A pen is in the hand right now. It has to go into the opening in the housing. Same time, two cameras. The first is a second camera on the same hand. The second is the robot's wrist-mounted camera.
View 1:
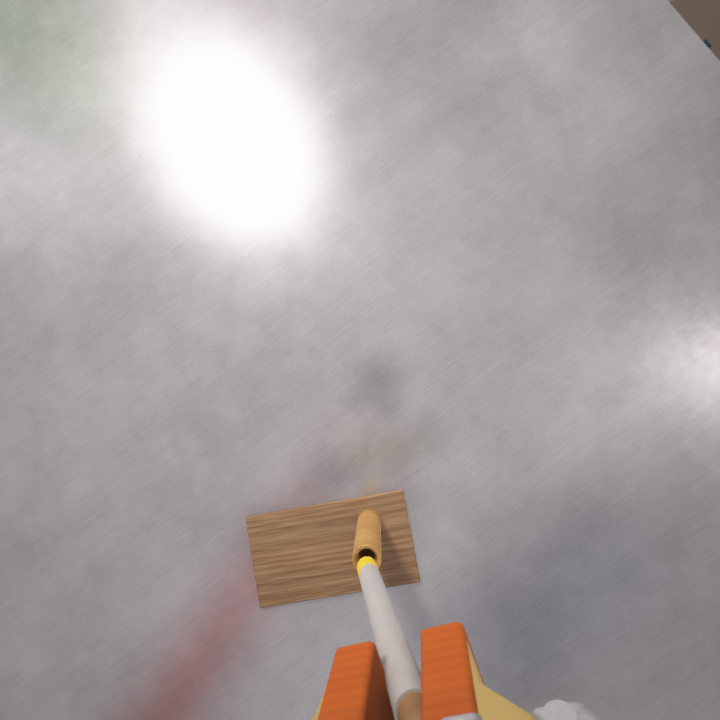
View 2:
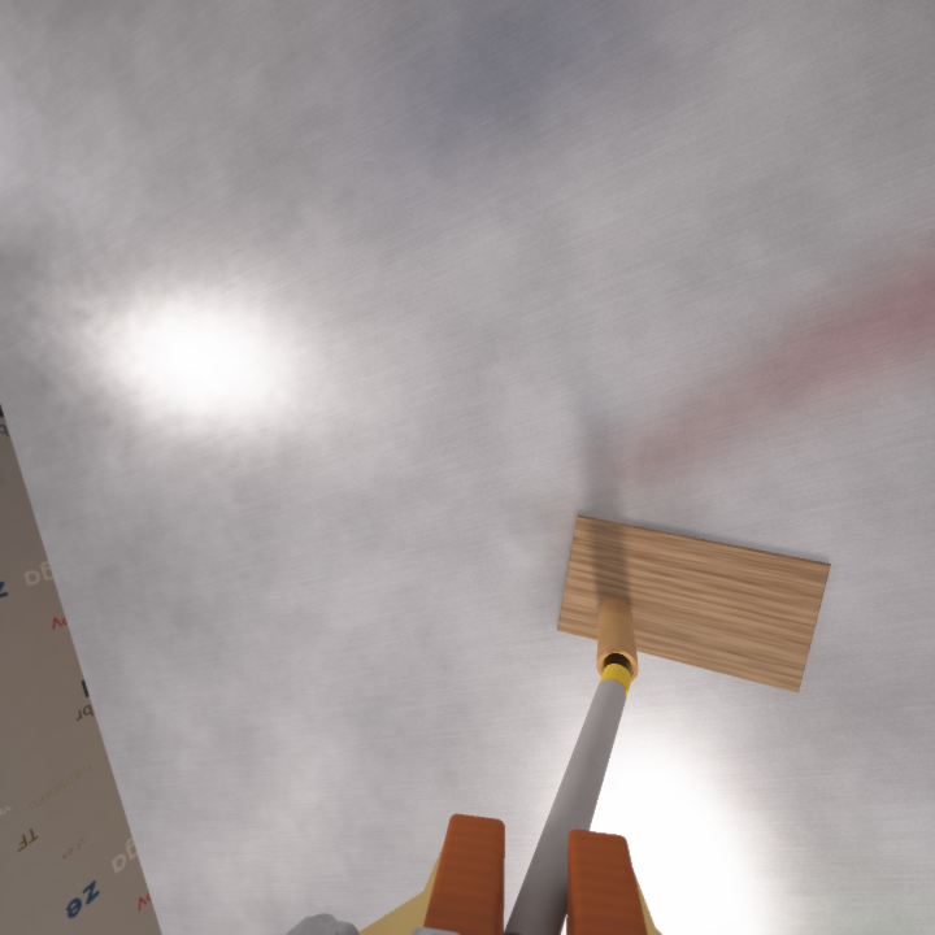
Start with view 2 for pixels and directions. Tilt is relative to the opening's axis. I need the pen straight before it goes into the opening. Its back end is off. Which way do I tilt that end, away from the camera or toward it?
Toward the camera.

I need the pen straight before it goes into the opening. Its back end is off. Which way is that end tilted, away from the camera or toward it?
Away from the camera.

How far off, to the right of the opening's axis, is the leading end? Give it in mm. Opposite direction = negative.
0.1
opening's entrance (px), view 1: (366, 559)
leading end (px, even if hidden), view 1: (366, 566)
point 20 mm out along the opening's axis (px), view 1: (364, 587)
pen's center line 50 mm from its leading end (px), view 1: (389, 635)
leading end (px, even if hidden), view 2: (617, 674)
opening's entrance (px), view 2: (617, 667)
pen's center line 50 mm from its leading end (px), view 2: (572, 812)
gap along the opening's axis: 4.5 mm
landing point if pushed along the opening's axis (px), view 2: (617, 666)
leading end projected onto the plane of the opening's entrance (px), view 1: (366, 560)

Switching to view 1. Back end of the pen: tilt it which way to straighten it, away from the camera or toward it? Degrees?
Away from the camera, 8°

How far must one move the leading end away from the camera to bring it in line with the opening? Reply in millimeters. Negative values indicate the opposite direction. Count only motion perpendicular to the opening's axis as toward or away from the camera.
-0.2
